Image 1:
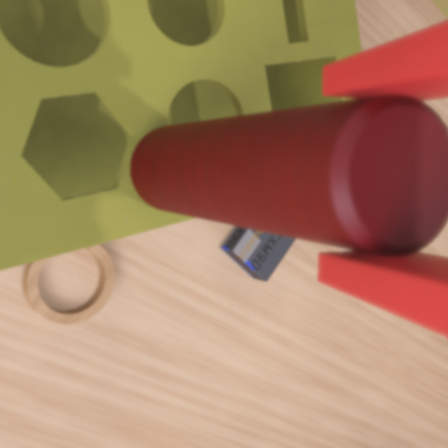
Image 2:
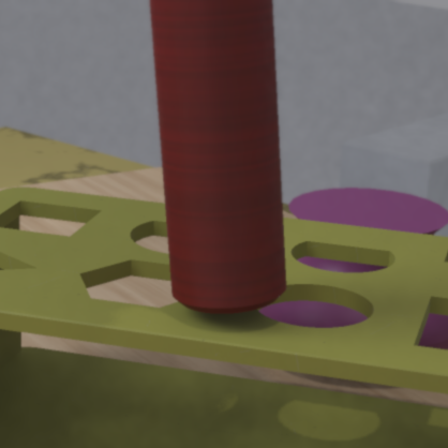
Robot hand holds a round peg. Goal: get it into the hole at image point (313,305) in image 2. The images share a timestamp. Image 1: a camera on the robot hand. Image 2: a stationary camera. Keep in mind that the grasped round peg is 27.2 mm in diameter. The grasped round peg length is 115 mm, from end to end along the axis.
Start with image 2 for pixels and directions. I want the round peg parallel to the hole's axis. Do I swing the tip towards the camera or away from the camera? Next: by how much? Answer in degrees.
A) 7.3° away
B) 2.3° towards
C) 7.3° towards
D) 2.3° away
D
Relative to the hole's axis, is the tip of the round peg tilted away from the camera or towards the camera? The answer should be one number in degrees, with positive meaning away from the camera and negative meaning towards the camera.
-2.3
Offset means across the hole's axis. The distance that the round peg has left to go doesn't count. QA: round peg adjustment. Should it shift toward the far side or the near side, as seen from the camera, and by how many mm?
Far side, 8.0 mm
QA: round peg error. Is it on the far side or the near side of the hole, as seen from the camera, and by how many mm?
Near side, 8.0 mm
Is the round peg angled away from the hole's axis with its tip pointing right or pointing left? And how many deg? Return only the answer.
Right, 5.9°
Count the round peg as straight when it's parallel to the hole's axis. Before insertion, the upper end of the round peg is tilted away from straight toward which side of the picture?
Left
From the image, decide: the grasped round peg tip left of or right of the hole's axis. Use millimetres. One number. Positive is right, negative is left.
-20.2
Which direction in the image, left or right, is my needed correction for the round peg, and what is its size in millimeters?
Right, 20.2 mm
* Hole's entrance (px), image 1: (207, 122)
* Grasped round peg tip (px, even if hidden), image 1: (170, 168)
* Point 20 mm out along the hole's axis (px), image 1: (239, 119)
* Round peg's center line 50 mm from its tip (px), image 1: (237, 170)
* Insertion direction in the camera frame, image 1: [-0.59, -0.02, 0.81]
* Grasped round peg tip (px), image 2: (229, 297)
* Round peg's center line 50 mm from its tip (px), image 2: (216, 86)
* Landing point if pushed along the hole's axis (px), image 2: (229, 312)
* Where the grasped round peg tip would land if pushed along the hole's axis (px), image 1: (165, 168)
